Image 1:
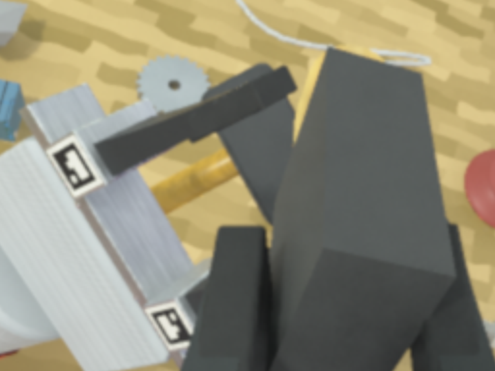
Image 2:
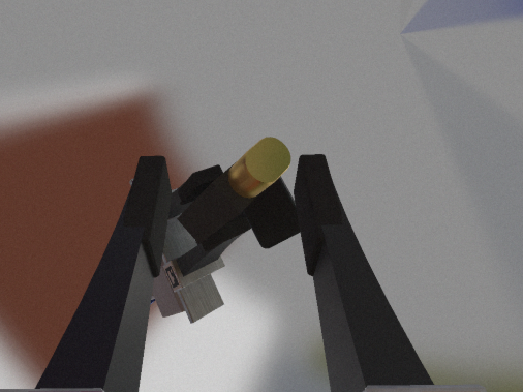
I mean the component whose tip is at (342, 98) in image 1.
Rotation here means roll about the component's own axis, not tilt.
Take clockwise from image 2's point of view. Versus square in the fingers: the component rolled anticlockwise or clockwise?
anticlockwise

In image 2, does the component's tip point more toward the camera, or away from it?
toward

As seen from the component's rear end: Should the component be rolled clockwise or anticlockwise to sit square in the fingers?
anticlockwise
